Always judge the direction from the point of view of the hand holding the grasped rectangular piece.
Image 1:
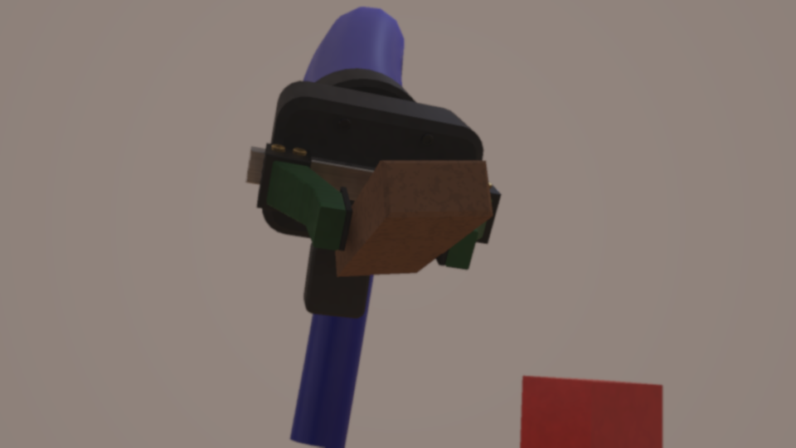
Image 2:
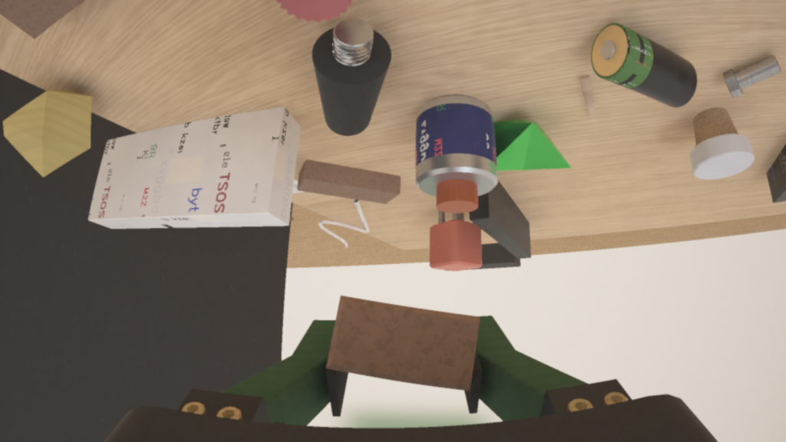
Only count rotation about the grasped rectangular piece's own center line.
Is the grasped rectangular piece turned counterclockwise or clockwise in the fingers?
Clockwise
